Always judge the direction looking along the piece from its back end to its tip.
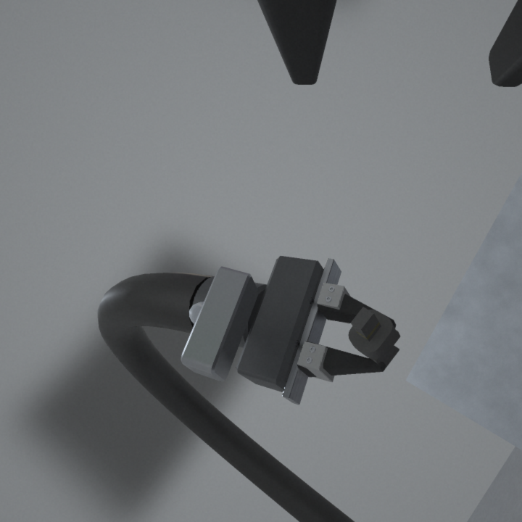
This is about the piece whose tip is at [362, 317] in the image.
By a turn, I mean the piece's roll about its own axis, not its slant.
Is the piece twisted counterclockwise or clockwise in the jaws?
Counterclockwise
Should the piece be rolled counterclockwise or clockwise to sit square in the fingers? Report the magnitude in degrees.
22 degrees clockwise
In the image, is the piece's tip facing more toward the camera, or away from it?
Toward
